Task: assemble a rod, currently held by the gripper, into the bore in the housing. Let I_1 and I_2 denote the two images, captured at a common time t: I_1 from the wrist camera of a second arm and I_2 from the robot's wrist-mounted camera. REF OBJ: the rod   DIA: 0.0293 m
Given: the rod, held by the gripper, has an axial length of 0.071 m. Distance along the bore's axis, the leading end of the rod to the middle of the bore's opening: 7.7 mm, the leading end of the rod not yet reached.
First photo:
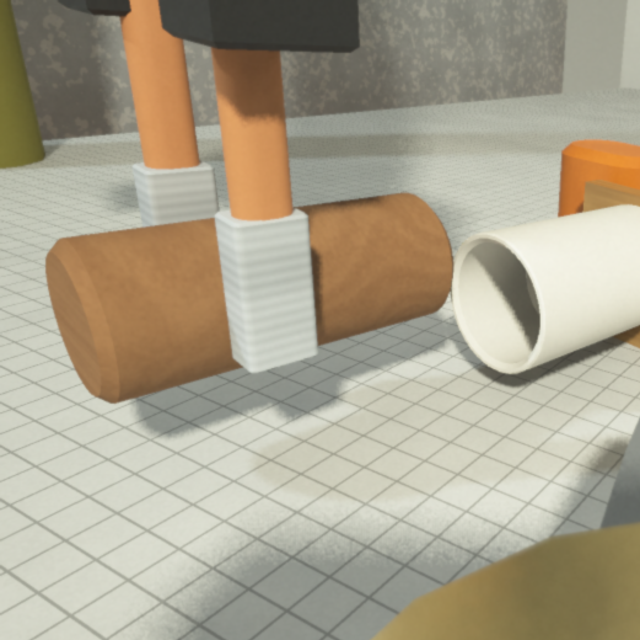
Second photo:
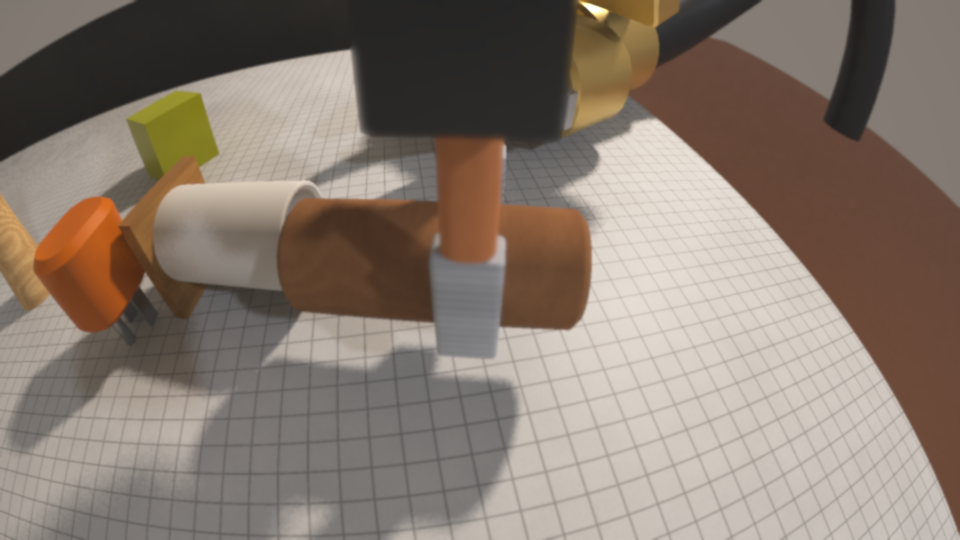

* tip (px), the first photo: (421, 253)
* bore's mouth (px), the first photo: (493, 305)
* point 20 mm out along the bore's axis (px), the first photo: (423, 325)
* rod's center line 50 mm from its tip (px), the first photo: (201, 298)
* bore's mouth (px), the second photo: (307, 236)
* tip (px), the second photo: (300, 254)
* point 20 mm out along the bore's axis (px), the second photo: (367, 238)
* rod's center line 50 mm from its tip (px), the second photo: (493, 265)
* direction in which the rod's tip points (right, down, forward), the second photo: [-1.00, -0.06, 0.02]
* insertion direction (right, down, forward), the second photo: [-1.00, -0.06, 0.02]
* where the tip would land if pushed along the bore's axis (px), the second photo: (275, 253)
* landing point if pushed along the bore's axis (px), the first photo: (447, 247)

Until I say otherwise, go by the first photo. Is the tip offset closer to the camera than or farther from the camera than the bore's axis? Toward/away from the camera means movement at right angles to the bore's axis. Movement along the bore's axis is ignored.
farther

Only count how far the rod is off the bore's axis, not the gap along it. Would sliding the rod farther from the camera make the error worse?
Yes

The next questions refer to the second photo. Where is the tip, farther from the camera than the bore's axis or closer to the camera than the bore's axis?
closer

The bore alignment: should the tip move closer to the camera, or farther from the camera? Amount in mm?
farther, 19.6 mm

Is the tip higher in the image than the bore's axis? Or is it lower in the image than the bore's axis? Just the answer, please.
lower

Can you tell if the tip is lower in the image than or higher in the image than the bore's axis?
lower
